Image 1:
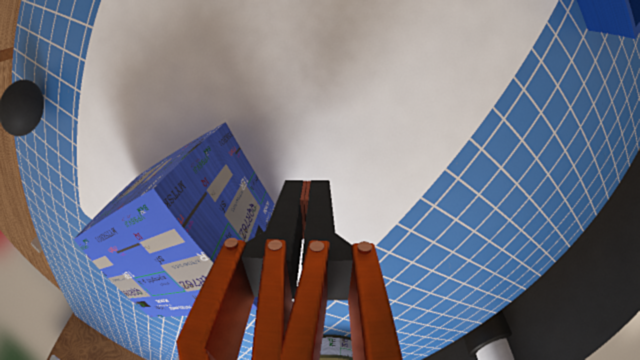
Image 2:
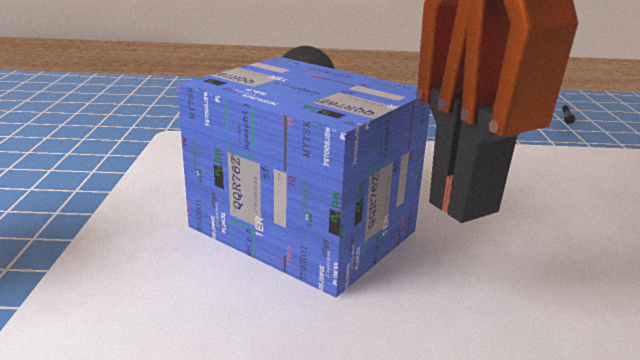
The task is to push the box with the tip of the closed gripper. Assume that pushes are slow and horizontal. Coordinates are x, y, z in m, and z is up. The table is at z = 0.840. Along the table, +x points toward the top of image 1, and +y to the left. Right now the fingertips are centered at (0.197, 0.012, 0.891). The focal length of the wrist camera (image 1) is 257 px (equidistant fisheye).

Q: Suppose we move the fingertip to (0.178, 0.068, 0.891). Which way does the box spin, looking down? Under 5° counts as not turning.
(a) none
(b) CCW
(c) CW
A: a

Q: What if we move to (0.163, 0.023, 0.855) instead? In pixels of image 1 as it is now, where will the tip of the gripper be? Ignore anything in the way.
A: (297, 211)

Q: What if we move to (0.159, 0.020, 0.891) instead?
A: (295, 252)

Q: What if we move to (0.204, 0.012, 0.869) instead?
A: (310, 168)

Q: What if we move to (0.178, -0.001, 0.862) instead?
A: (331, 198)

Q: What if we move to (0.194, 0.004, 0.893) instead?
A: (324, 207)

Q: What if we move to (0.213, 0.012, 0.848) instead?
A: (312, 139)
